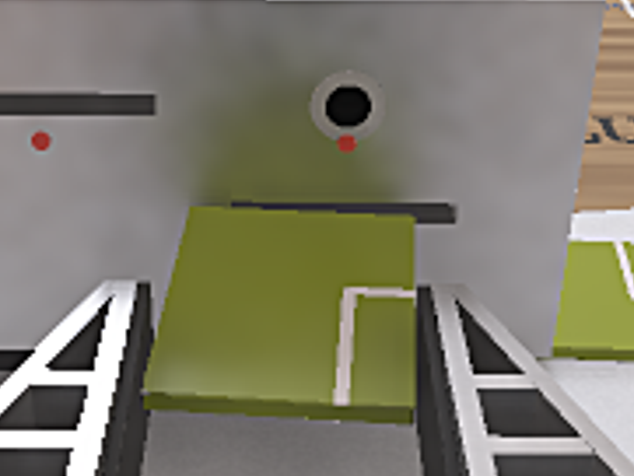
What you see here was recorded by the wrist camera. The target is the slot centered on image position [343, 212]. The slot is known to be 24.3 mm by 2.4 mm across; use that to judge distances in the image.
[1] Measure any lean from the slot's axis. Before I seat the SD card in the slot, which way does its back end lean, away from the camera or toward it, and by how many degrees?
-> Away from the camera, by 3 degrees.
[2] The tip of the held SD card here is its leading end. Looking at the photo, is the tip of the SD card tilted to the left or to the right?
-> To the right.
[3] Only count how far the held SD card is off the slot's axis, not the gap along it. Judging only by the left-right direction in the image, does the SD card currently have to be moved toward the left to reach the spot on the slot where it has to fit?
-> No
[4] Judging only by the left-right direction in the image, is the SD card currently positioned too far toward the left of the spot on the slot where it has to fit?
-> Yes
